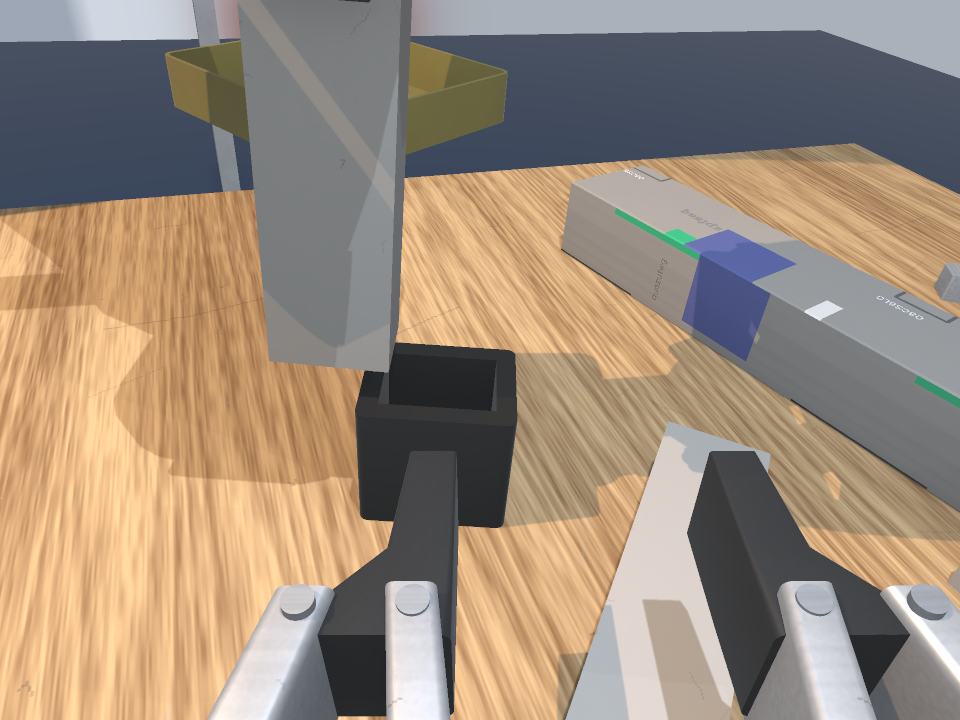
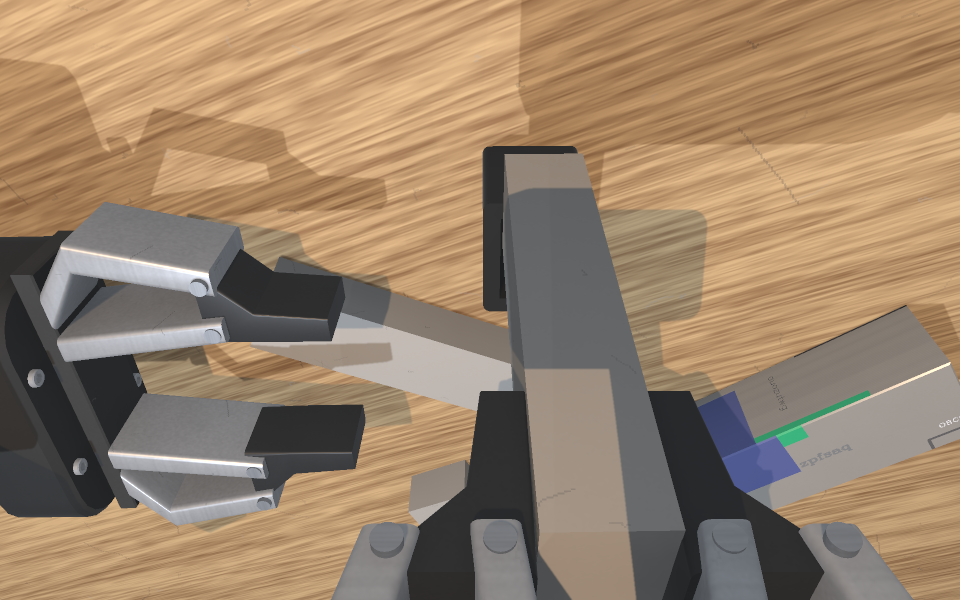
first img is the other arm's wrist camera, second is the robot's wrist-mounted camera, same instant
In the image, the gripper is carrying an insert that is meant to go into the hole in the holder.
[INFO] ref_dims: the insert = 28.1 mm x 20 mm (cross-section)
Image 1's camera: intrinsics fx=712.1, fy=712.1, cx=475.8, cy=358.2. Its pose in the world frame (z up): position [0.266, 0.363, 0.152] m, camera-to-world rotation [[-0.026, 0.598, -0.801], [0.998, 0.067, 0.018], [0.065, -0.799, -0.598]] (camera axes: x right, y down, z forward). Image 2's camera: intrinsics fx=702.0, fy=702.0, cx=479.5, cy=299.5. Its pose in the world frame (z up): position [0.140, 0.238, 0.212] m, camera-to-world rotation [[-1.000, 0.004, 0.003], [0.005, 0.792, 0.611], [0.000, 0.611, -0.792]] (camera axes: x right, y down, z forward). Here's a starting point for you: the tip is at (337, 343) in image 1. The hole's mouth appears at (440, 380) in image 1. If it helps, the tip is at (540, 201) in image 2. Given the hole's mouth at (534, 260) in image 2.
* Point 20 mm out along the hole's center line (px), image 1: (442, 315)
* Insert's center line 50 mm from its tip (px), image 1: (333, 144)
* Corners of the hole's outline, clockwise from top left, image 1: (388, 353), (496, 360), (496, 411), (377, 403)
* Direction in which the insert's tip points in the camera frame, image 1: [-0.10, 0.81, 0.58]
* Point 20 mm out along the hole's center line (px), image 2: (539, 300)
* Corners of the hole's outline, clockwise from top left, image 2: (500, 218), (572, 218), (565, 298), (499, 298)
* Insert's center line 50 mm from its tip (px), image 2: (560, 325)
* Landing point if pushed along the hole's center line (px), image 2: (538, 183)
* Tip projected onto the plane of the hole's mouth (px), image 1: (339, 374)
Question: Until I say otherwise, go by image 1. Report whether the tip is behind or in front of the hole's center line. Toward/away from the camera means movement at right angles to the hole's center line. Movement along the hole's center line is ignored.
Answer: Behind
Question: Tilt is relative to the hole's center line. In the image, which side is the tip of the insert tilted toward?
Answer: Left
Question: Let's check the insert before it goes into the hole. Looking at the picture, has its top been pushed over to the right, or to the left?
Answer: Right
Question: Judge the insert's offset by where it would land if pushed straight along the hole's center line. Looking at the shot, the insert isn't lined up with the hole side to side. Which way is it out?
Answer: Left
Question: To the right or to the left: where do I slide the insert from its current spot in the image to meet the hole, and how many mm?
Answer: To the right, 26 mm
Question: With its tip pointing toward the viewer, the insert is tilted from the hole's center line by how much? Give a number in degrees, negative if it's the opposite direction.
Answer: 1
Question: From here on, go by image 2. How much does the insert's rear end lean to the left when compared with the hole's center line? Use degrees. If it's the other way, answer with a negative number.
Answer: -1
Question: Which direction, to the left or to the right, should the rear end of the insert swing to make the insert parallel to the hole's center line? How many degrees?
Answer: Left, 1 degree
